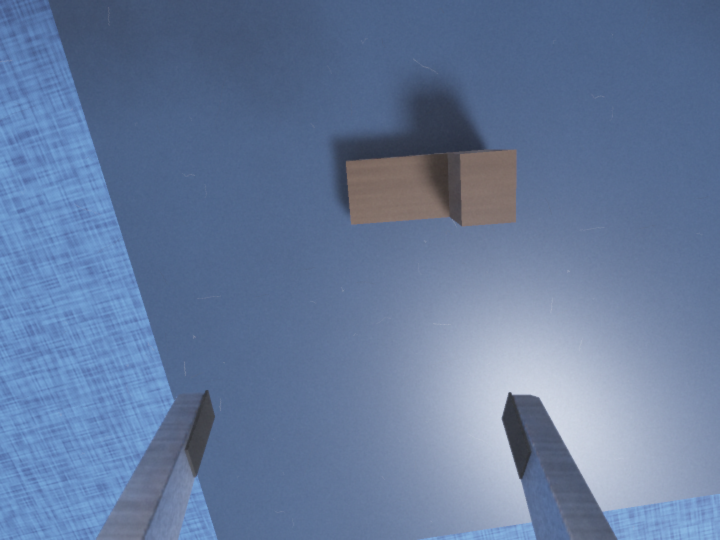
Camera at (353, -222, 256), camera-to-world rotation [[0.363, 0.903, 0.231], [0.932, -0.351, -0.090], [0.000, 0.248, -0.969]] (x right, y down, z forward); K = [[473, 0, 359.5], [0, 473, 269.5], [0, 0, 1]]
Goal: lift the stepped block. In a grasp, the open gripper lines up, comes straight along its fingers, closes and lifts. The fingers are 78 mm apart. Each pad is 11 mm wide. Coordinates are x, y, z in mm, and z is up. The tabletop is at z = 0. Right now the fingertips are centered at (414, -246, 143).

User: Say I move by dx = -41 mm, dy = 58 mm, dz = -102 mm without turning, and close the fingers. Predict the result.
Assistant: It's held firmly, and lifts cleanly.
